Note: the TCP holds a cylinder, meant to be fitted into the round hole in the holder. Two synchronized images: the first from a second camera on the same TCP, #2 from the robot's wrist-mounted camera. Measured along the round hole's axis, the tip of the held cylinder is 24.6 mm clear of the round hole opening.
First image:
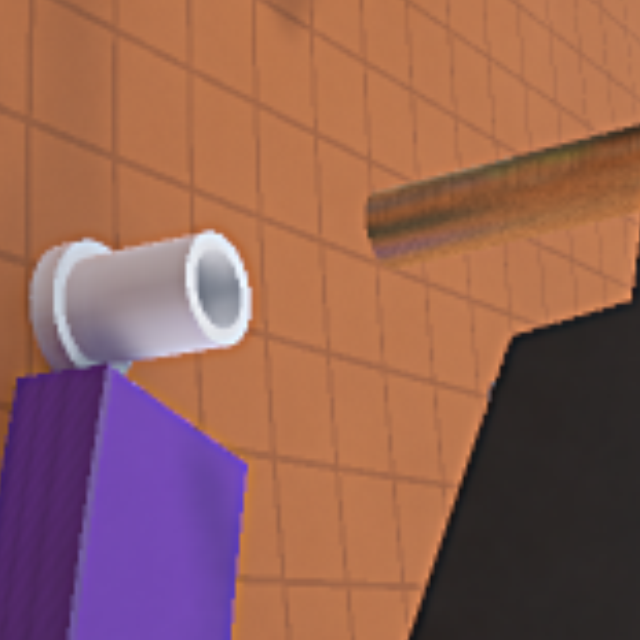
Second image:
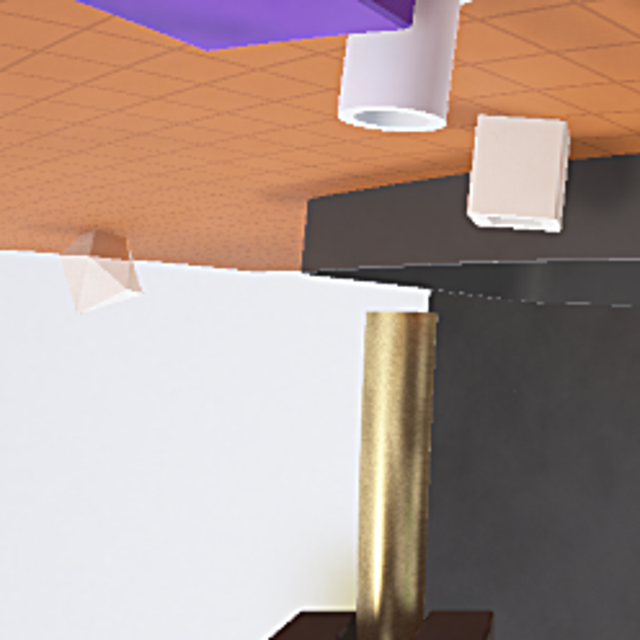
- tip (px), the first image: [385, 230]
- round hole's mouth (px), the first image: [218, 288]
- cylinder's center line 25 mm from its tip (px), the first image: [591, 179]
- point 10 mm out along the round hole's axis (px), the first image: [290, 275]
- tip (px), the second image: [401, 312]
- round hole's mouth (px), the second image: [391, 119]
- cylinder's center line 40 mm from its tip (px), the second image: [390, 625]
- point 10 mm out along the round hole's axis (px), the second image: [382, 195]
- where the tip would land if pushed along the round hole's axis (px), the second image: [421, 120]
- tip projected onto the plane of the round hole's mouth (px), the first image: [203, 266]

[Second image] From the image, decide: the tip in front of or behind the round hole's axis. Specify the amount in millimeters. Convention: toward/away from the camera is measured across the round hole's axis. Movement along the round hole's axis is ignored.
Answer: in front, 1 mm

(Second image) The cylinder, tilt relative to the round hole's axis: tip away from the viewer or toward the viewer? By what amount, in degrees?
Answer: toward, 0.5°

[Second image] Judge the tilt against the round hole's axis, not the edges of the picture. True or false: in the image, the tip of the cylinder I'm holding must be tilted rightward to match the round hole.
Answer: True

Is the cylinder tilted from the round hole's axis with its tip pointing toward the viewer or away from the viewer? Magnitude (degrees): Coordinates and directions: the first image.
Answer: away, 0.5°
